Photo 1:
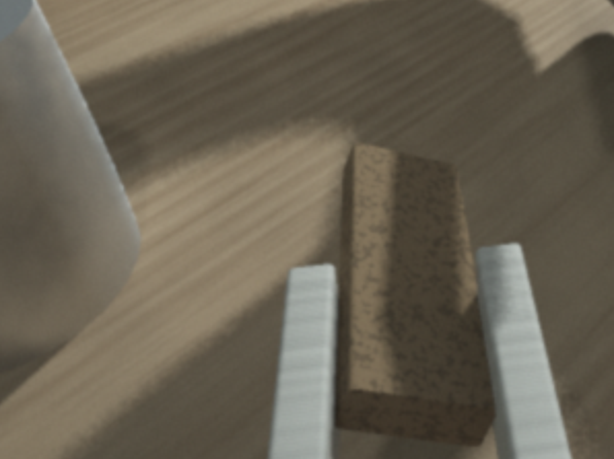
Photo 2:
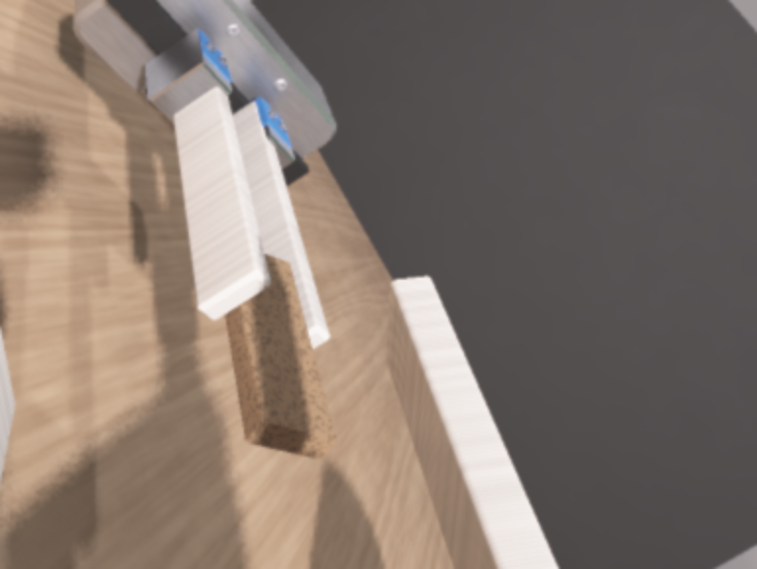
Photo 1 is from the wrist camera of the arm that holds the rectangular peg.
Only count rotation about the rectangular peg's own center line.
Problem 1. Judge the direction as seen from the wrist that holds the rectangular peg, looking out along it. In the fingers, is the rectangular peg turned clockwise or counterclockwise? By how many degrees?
22° clockwise
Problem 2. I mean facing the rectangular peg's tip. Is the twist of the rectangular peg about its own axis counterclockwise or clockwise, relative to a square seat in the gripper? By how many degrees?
22° counterclockwise
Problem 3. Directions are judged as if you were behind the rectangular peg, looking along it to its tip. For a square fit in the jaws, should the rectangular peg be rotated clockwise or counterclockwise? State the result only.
Counterclockwise
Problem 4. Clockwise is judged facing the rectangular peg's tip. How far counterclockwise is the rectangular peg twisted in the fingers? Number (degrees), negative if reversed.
+22
